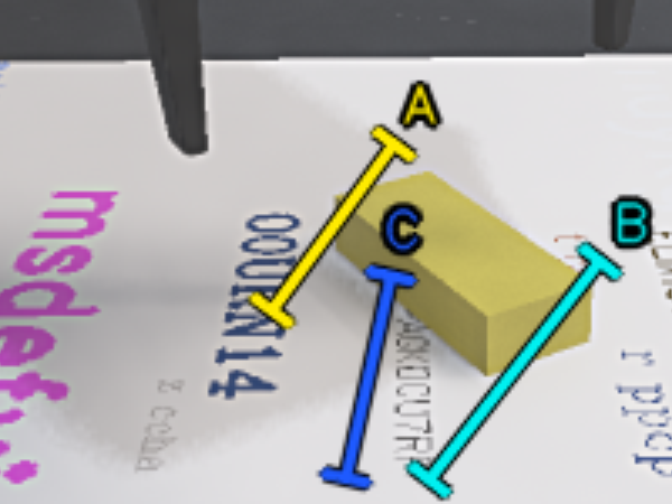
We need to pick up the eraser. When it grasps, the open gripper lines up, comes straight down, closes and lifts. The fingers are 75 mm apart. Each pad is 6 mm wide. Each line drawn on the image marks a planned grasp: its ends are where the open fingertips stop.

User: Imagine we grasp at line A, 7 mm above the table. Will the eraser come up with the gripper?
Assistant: No
